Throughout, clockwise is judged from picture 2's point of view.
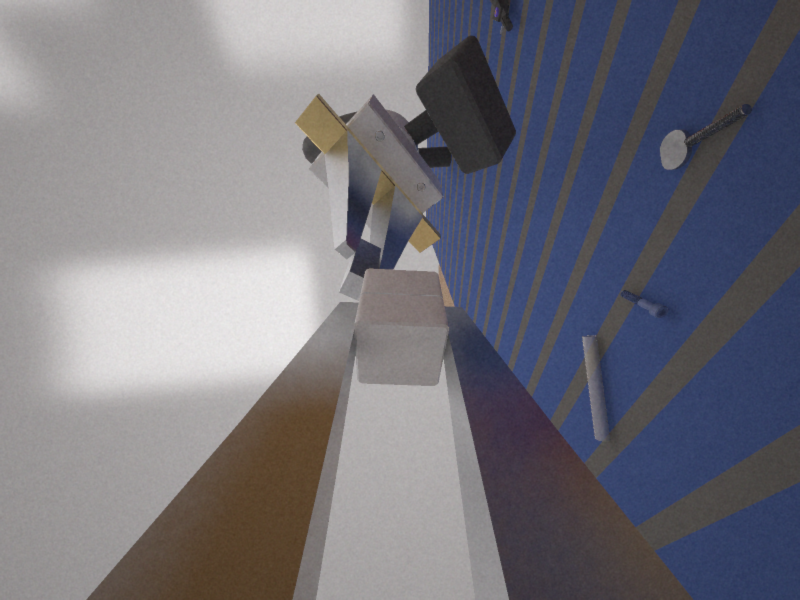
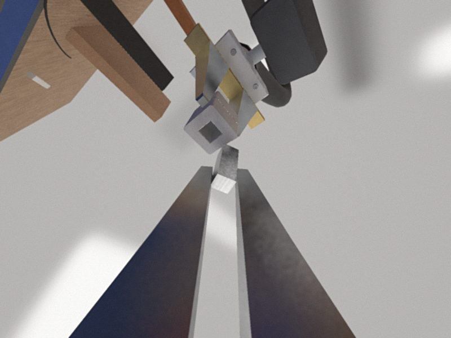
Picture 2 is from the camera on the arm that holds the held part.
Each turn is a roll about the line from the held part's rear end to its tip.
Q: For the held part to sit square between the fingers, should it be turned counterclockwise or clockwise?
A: counterclockwise
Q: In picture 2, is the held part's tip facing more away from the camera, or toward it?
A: away
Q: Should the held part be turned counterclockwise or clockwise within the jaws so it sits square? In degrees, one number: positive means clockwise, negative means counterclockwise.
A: -20
